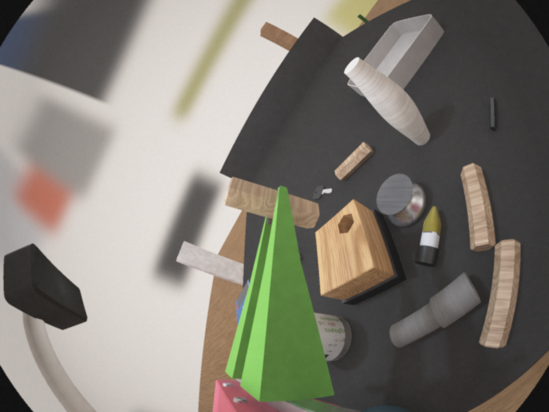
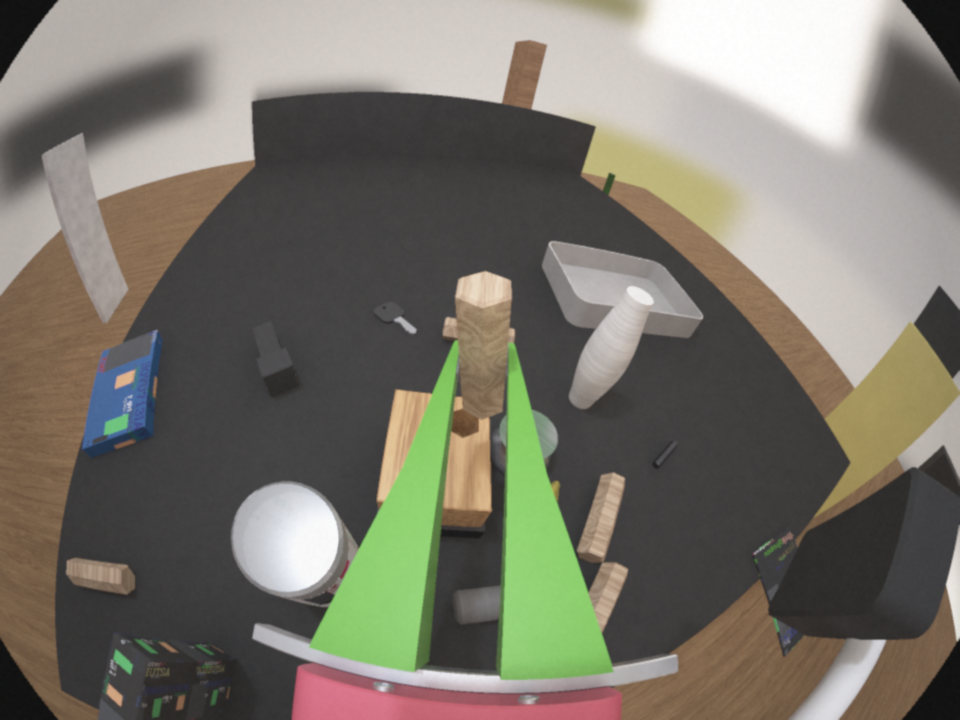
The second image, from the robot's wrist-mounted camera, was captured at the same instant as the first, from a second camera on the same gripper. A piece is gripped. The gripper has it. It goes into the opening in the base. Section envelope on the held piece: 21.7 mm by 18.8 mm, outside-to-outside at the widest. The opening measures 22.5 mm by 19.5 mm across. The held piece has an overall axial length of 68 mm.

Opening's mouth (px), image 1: (345, 223)
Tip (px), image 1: (313, 216)
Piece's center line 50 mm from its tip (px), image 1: (251, 198)
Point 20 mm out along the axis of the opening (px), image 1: (330, 215)
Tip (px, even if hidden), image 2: (482, 402)
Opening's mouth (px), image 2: (463, 422)
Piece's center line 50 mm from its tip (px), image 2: (483, 324)
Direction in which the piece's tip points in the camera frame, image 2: [0.00, 0.68, 0.73]
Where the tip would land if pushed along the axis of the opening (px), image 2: (469, 447)
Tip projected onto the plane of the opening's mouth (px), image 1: (352, 235)
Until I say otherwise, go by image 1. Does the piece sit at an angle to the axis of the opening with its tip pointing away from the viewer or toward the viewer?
Toward
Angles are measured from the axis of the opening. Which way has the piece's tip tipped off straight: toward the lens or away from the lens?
Toward the lens, by 5°.
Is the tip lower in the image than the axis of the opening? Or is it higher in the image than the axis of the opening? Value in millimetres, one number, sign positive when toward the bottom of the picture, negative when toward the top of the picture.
7
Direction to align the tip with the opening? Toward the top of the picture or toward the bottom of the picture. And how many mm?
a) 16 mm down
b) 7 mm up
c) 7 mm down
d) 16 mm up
b
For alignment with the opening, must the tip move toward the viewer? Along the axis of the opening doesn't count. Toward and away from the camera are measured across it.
No
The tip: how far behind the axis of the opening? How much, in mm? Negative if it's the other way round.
-16
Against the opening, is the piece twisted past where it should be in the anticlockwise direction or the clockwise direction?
clockwise
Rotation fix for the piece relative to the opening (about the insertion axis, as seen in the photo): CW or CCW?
CCW
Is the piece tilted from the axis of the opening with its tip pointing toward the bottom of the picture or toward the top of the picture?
Up
